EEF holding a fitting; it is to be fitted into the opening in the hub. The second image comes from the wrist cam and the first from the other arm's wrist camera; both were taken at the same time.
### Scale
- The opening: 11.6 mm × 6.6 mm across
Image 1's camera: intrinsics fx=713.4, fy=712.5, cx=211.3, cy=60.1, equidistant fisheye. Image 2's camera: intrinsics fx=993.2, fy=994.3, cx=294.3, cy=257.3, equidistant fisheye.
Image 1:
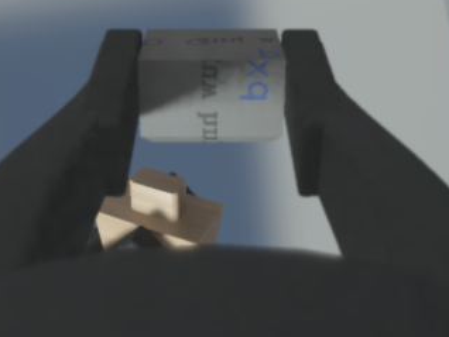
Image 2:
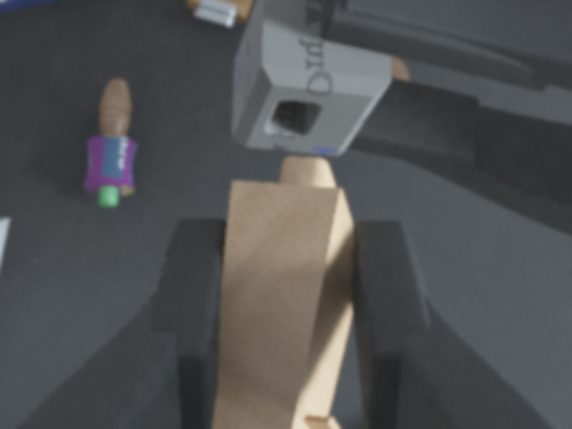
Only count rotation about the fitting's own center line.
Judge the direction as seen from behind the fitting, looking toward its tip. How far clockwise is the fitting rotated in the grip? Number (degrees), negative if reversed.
-11
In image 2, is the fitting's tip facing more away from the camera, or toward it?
Away
